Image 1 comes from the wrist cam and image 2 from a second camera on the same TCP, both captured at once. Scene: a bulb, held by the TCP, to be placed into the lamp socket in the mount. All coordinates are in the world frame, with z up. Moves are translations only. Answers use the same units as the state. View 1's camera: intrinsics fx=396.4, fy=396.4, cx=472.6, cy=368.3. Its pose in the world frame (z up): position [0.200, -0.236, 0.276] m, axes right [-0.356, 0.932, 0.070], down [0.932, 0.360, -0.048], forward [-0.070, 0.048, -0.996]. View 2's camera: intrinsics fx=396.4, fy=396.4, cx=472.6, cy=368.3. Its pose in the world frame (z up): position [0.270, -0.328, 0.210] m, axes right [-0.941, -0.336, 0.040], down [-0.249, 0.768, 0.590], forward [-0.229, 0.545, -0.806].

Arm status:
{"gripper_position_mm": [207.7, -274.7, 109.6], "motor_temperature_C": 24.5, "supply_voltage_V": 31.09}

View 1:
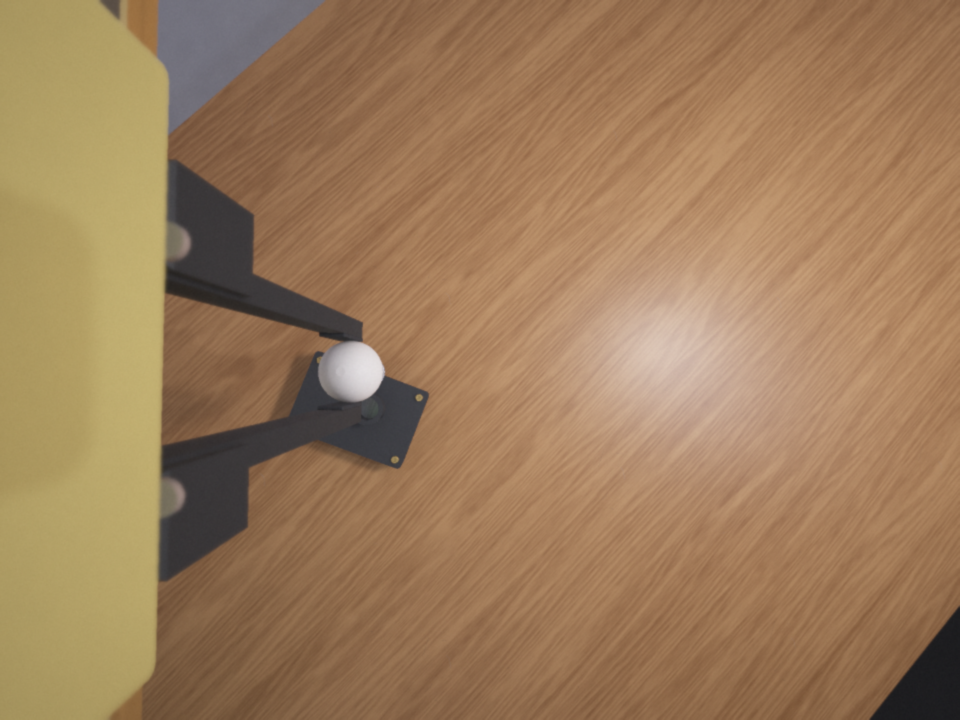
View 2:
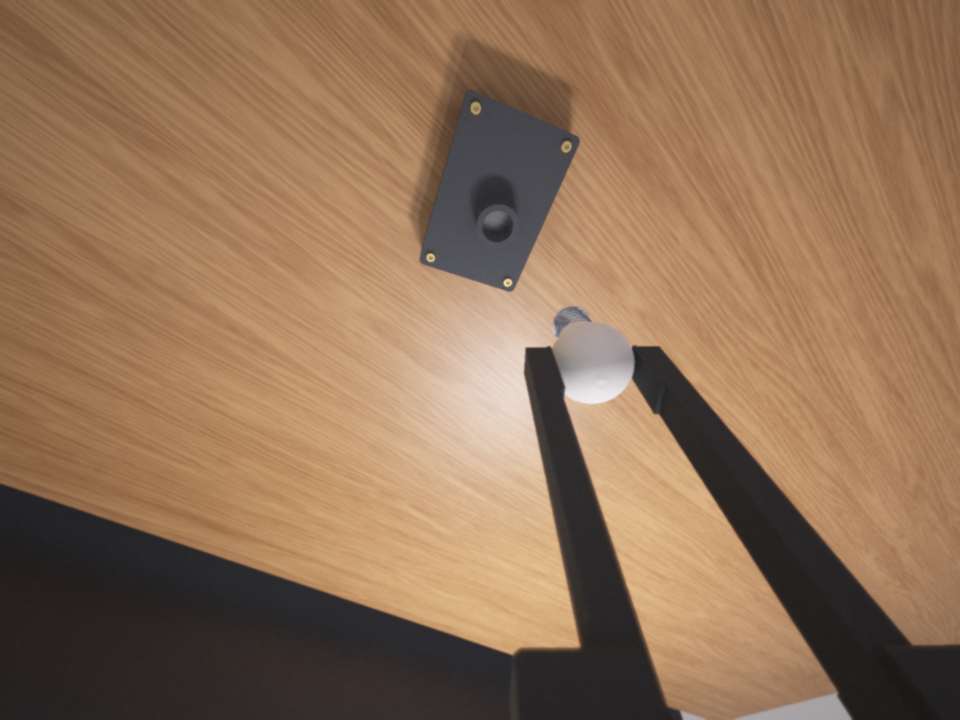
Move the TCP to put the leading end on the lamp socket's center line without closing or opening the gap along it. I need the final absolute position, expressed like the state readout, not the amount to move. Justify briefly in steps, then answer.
Now at [207.7, -274.7, 109.6]
Move by [25.2, -6.6, 0.0]
x: 207.7 + 25.2 = 232.9
y: -274.7 - 6.6 = -281.3
z: 109.6 + 0.0 = 109.6
Answer: [232.9, -281.3, 109.6]
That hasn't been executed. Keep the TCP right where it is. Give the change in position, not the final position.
[0.0, 0.0, 0.0]
